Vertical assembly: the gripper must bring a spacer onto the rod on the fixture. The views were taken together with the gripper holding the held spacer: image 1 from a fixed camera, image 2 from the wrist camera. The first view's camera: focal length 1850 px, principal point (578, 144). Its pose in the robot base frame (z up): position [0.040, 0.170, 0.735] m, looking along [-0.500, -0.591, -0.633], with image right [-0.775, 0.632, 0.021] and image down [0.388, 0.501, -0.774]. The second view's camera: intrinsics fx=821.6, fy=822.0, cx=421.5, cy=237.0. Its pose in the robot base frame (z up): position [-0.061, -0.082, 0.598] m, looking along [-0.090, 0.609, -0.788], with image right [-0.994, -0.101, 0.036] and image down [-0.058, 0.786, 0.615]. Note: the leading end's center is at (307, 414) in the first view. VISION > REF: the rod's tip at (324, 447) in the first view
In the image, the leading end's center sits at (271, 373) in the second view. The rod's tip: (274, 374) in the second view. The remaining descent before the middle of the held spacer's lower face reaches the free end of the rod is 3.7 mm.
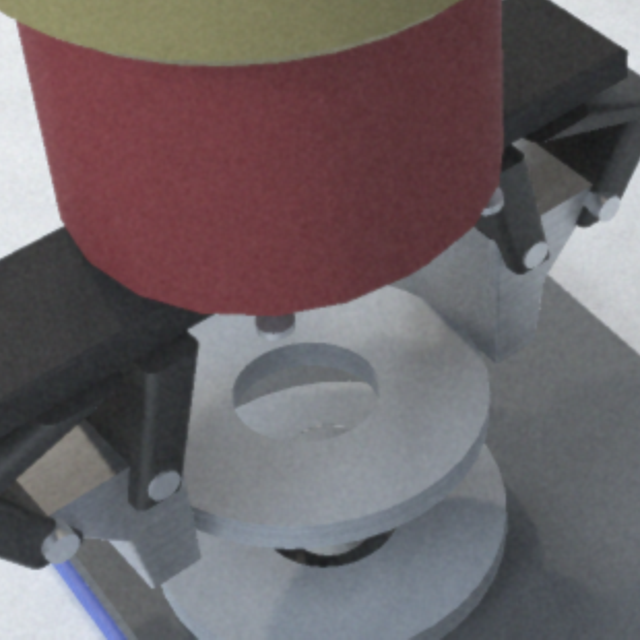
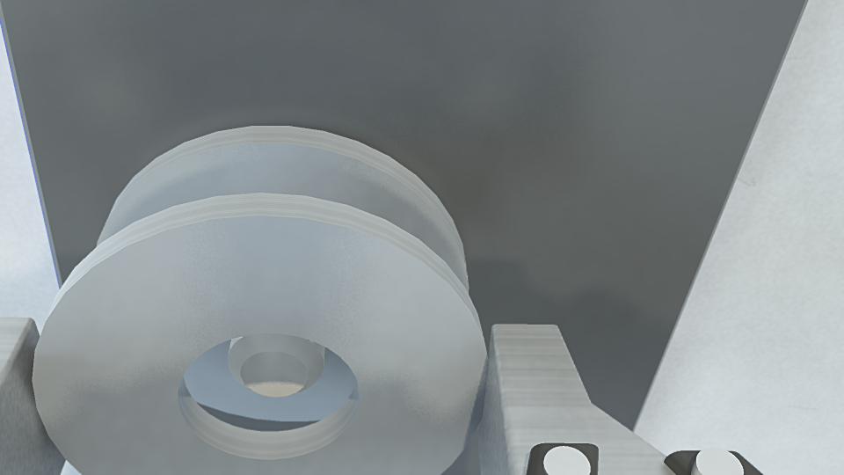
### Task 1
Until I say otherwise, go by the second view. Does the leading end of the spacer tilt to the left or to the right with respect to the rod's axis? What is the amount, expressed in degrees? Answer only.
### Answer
Left, 4 degrees
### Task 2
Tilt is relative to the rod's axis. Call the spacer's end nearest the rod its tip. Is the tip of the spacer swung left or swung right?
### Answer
It's swung left.
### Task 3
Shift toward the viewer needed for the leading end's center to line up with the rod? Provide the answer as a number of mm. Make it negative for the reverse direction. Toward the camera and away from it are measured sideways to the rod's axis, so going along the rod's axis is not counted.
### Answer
-4.3
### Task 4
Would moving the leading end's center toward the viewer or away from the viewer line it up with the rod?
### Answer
Away
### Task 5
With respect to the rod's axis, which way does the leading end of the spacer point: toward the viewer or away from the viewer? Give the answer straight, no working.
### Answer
Away
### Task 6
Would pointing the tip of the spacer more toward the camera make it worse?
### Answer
No
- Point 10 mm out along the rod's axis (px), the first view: (319, 402)
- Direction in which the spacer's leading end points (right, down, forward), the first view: [-0.04, 0.82, 0.57]
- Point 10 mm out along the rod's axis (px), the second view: (265, 434)
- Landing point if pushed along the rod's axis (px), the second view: (274, 352)
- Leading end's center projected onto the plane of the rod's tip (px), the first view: (309, 430)
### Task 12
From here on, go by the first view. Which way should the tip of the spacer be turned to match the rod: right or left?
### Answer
Right
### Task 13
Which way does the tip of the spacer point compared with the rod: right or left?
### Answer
Left
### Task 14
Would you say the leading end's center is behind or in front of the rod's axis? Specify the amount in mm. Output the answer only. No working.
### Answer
Behind, 3.8 mm
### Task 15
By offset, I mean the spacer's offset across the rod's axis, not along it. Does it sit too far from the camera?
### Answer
Yes.
